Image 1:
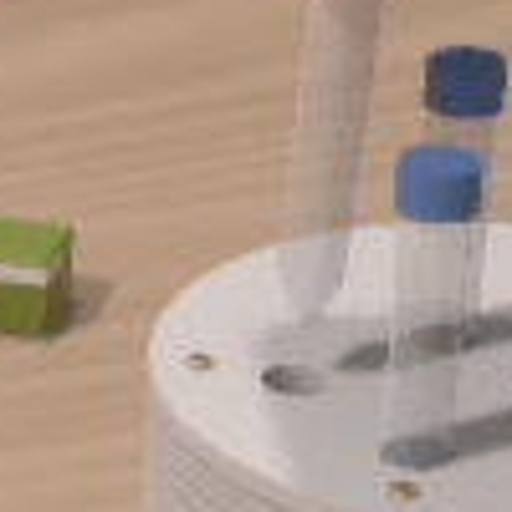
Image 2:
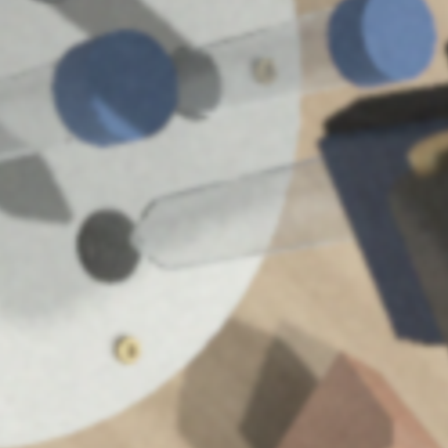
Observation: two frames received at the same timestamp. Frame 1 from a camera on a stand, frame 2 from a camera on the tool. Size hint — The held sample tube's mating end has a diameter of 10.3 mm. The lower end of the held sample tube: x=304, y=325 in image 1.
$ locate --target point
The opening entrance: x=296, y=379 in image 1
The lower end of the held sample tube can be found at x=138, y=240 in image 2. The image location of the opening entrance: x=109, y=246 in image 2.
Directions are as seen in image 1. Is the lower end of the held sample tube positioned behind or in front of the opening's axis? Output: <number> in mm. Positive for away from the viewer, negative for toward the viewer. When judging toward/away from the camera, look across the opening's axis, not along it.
0.6
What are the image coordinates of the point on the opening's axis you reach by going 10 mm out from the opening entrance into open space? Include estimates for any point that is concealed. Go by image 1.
x=300, y=321
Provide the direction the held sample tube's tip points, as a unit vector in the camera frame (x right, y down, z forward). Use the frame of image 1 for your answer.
[-0.08, 0.91, 0.42]
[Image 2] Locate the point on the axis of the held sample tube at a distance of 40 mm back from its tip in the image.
x=302, y=205
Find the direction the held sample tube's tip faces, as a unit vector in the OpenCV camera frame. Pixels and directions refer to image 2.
[-0.56, 0.04, 0.83]
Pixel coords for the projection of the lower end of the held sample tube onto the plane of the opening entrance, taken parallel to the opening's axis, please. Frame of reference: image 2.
x=105, y=243
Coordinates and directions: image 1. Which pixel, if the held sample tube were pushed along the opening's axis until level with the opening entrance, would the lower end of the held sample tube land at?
x=300, y=378
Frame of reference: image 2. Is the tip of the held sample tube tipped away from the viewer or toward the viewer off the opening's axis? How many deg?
Away, 2°
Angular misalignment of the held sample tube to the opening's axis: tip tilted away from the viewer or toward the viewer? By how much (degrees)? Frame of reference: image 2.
Away, 2°
